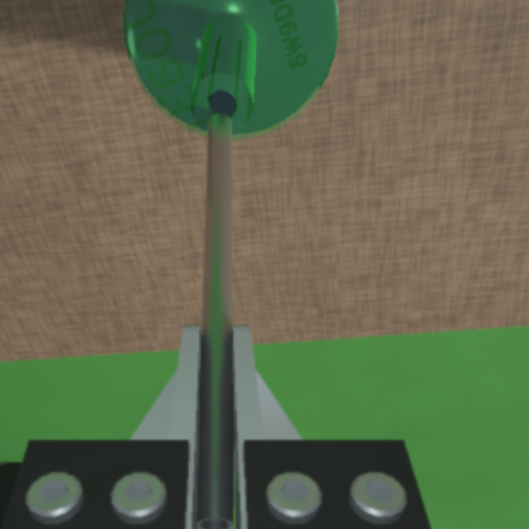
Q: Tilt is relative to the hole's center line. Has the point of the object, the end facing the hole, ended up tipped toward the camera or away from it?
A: Toward the camera
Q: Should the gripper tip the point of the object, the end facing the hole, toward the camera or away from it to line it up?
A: Away from it
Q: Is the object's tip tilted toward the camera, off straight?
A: Yes.
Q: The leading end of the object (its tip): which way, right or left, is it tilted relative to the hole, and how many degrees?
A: Left, 4°
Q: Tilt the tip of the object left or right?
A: Right
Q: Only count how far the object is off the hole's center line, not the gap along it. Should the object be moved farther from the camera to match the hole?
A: No
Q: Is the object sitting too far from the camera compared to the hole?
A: Yes
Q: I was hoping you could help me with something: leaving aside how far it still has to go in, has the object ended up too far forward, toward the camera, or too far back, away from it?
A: back
